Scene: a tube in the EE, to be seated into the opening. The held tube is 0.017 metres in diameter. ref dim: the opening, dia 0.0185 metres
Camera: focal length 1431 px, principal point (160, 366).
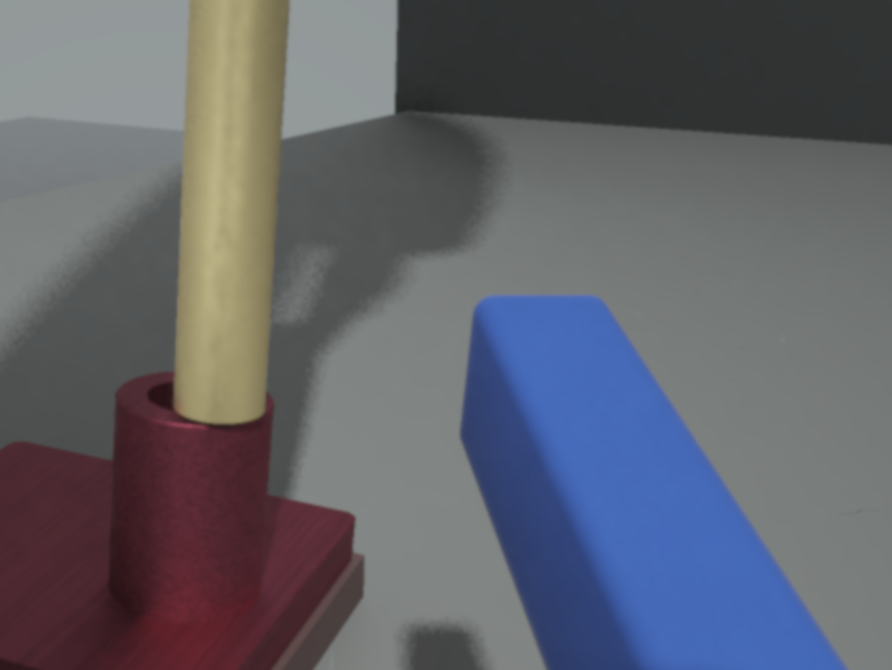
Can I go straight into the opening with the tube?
No. Shift the tube 5 mm to the left and 9 mm away from the viewer. Then push it straight in.
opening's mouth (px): (194, 396)
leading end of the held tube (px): (219, 406)
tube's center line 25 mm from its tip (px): (225, 276)
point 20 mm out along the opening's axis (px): (200, 296)
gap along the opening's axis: 2 mm
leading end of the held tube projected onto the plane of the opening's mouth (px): (218, 414)
